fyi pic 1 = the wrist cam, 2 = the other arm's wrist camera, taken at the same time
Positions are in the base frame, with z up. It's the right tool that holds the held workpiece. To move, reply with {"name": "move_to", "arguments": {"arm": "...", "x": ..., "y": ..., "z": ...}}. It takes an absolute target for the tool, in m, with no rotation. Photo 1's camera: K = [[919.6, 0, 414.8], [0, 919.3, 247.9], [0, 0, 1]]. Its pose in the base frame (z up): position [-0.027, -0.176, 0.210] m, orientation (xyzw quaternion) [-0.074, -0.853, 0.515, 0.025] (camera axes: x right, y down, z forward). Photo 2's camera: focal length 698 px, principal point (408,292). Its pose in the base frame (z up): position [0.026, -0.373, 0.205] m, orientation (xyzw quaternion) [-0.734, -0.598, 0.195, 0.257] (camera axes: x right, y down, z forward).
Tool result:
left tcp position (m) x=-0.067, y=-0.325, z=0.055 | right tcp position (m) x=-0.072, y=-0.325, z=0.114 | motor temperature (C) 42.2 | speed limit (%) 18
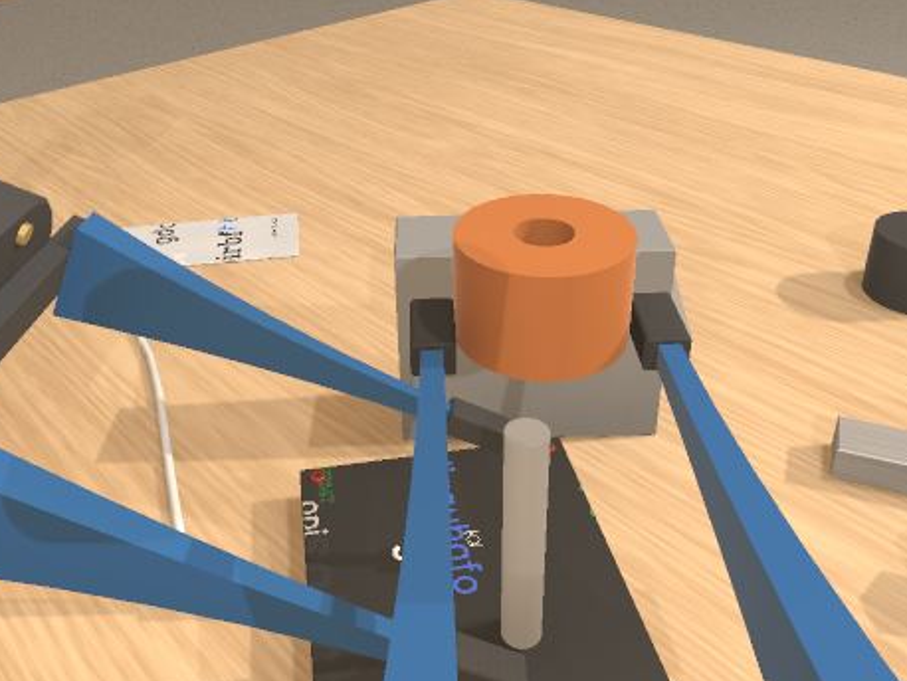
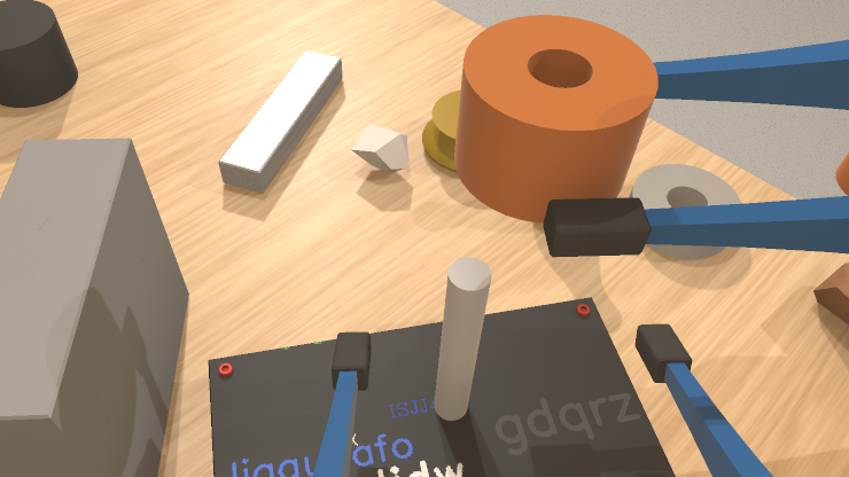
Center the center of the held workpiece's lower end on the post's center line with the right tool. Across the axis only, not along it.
{"name": "move_to", "arguments": {"arm": "right", "x": -0.073, "y": -0.336, "z": 0.114}}

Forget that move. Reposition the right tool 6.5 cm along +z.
{"name": "move_to", "arguments": {"arm": "right", "x": -0.072, "y": -0.325, "z": 0.179}}
